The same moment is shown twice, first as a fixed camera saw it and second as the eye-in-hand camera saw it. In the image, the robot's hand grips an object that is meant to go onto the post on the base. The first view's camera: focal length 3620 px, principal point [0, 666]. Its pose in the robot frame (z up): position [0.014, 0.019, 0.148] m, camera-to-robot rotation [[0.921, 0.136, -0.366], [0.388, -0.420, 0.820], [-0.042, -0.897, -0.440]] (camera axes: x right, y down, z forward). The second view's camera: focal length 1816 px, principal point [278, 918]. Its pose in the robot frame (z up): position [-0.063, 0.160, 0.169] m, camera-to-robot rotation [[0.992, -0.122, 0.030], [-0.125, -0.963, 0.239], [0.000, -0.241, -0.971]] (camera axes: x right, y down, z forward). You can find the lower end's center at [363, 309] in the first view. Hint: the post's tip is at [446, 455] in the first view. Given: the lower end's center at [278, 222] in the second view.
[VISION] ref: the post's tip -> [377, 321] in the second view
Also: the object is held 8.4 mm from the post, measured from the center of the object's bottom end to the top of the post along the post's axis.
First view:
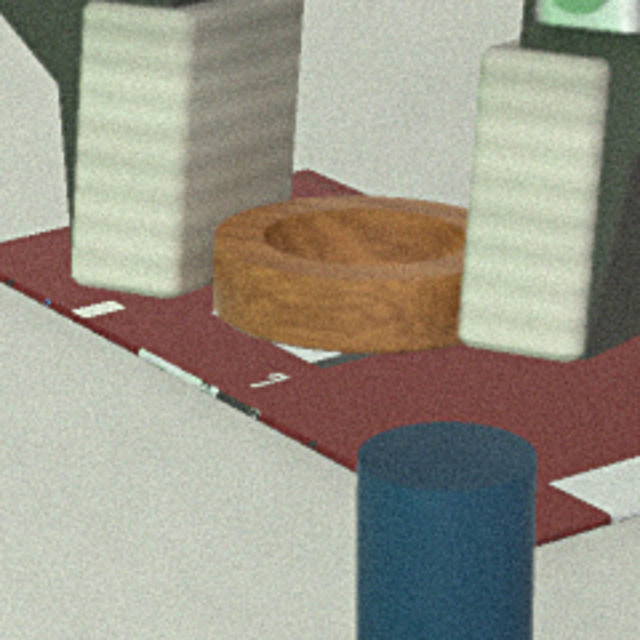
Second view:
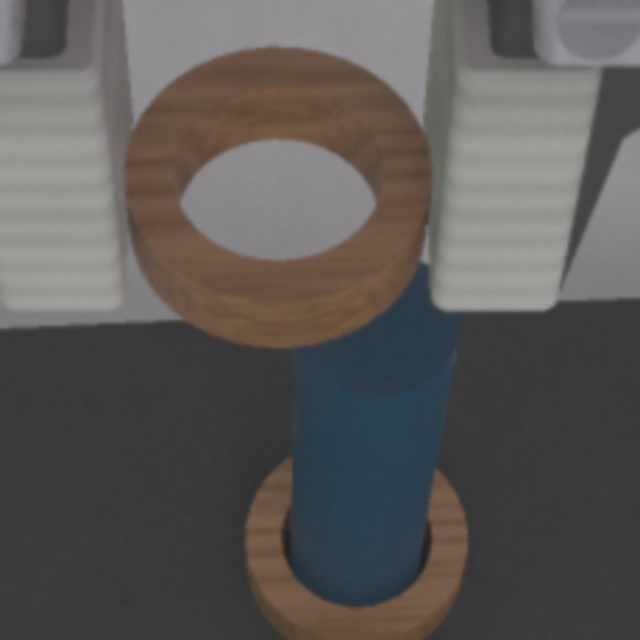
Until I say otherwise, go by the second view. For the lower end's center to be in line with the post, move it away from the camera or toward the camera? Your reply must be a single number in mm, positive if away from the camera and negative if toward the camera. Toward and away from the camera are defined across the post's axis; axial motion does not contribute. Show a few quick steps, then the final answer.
The second view: lower end at [278, 222], post at [377, 321]
The first view: lower end at [363, 309], post at [446, 455]
Let g be the gap along the axis, d the offset away from the second view's camera, and s the offset to the right in the second view
s ≈ -7.0 mm
In the second view it looks 5.6 mm out along the axis: 0.53 g + 0.84 d + 0.04 s = 5.6
In the first view it looks 9.6 mm out along the axis: 0.92 g + 0.35 d - 0.17 s = 9.6
Solving: g = 8.5 mm, d = 1.6 mm
Final answer: -1.6
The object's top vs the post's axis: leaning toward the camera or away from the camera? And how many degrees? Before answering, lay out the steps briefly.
If it were straight, the object would be seen about 35° from end-on
It's seen about 39° from end-on
Its top leans 39 - 35 = 4° away from the camera, so its lower end points toward the camera
Final answer: 4° away
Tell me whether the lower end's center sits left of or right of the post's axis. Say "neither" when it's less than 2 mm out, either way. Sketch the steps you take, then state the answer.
Lower end at [278, 222], post at [377, 321]
Gap along the axis ≈ 8.4 mm
Pushed straight on, it lands at [278, 295]
Its miss has a component of 100.0 px left
Scale that way ≈ 14.2 px/mm
Offset = 100.0 / 14.2 = 7.0 mm
Final answer: left
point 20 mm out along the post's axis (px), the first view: [450, 161]
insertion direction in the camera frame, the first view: [0.04, 0.90, 0.44]
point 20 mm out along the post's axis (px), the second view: [394, 133]
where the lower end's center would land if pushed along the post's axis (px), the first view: [362, 428]
